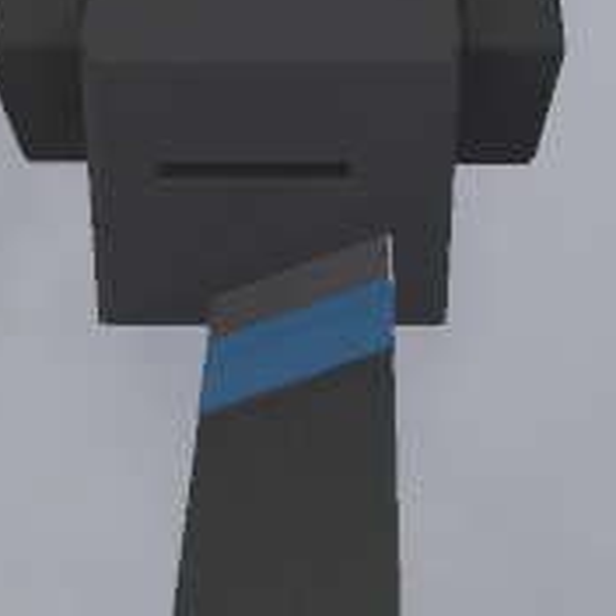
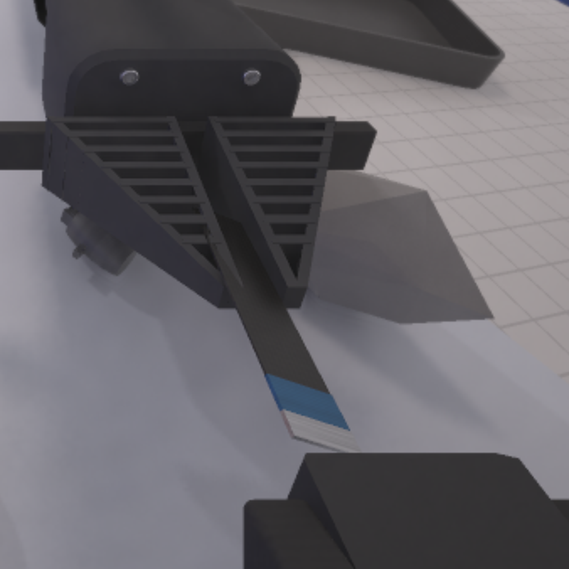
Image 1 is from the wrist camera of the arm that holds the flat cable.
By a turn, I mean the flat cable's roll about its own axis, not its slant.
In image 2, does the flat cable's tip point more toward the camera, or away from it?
Toward

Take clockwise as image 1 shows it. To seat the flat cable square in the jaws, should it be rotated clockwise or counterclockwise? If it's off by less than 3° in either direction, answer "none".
Clockwise

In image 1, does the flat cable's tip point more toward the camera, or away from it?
Away

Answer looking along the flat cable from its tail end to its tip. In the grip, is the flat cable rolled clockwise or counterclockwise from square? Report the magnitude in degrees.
Counterclockwise, 26°
